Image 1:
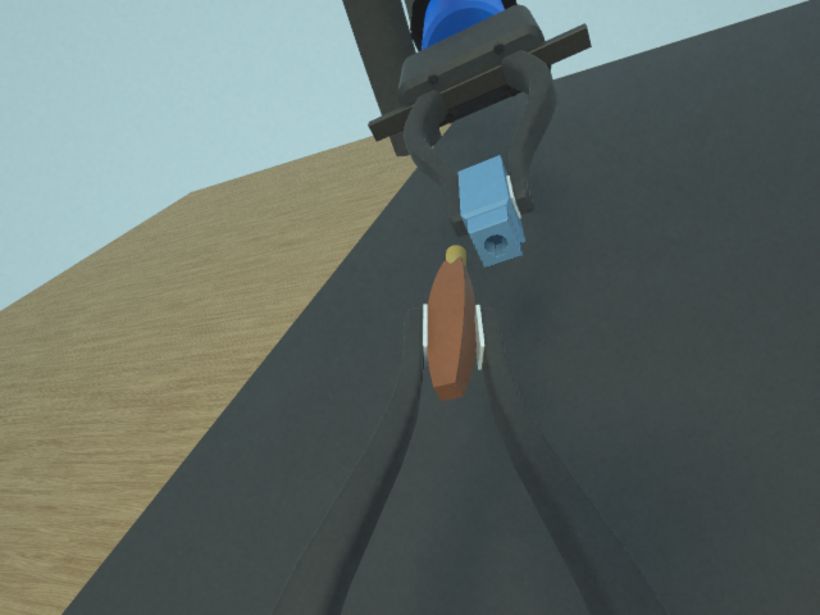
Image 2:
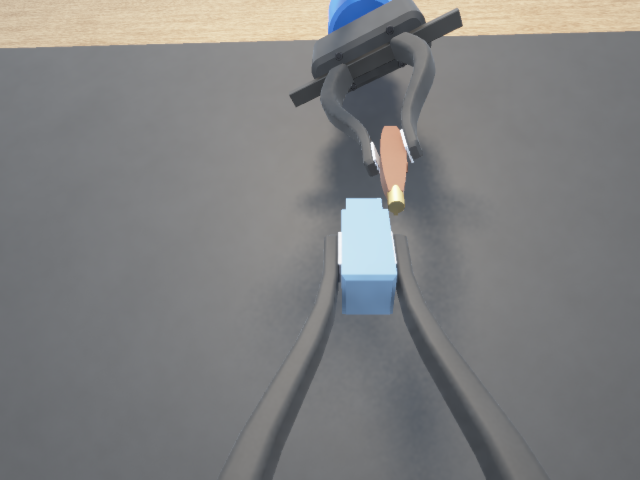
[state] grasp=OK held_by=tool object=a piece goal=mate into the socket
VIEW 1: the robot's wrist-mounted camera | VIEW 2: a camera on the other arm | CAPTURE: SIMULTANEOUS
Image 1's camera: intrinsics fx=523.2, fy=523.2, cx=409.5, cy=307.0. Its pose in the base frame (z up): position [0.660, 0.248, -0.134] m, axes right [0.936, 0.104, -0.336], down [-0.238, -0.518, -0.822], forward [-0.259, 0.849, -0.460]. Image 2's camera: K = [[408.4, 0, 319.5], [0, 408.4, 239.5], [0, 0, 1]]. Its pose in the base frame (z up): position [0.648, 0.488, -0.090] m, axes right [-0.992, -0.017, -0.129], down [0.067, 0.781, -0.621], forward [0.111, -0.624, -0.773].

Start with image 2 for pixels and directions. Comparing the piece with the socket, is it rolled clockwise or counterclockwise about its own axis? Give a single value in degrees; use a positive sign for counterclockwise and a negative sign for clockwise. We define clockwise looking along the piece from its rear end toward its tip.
-0.6
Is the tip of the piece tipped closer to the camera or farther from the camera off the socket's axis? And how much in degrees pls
1.4° farther
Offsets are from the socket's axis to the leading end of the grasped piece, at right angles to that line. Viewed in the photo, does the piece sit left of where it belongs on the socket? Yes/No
No
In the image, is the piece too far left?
No
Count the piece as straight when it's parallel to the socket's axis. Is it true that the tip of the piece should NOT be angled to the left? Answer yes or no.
yes
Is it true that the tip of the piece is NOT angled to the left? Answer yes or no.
no
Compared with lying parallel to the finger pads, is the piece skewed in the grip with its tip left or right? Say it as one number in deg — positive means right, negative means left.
-4.3
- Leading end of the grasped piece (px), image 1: (456, 253)
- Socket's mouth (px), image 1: (495, 244)
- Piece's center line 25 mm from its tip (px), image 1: (453, 307)
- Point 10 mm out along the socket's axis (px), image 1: (498, 264)
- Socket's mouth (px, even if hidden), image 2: (362, 213)
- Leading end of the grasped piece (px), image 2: (396, 207)
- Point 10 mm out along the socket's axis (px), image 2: (361, 197)
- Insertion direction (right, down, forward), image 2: [-0.04, 0.66, -0.75]
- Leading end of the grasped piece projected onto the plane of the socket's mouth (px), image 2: (396, 208)
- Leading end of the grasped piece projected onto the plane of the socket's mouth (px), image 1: (456, 251)
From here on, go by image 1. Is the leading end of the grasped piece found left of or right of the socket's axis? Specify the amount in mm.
12 mm left
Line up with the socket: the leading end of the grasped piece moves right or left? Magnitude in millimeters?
12 mm right
